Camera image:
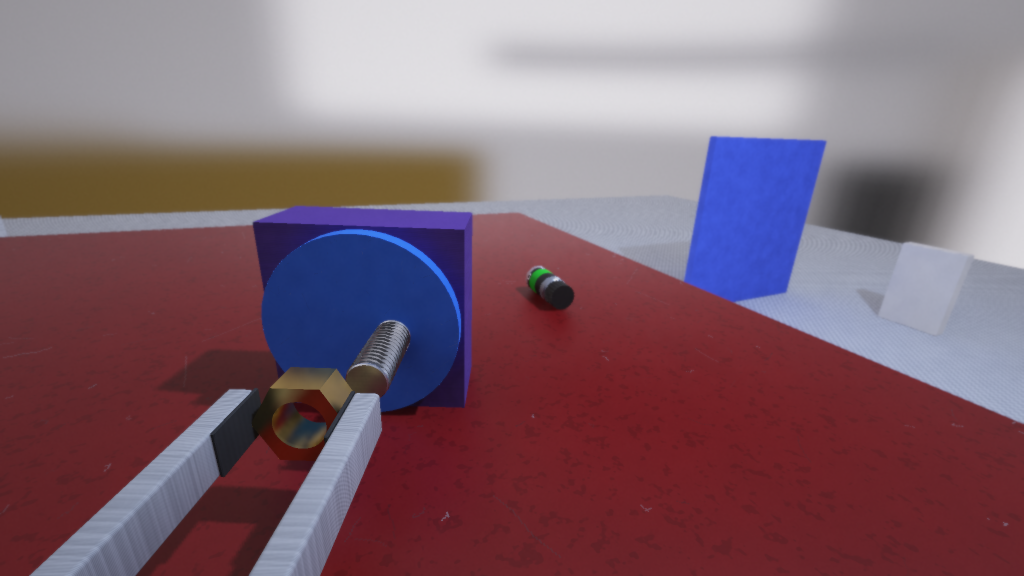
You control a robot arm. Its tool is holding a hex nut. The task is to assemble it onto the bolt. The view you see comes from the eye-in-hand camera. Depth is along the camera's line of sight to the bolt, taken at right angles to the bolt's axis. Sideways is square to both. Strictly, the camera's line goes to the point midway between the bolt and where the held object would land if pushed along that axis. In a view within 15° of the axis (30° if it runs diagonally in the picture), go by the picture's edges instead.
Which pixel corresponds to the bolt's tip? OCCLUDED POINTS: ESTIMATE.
(366, 383)
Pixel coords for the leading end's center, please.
(317, 401)
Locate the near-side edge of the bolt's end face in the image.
(376, 368)
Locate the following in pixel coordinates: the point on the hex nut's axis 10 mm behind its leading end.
(304, 418)
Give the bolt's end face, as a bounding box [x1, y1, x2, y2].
[346, 365, 386, 400]
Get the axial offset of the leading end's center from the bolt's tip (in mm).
9.7 mm
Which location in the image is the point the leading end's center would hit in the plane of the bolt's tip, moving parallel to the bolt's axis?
(329, 385)
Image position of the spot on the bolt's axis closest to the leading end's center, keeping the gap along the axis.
(357, 398)
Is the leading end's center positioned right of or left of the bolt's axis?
Left
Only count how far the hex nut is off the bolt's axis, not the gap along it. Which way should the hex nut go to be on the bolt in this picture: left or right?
right
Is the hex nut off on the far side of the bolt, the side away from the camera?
Yes
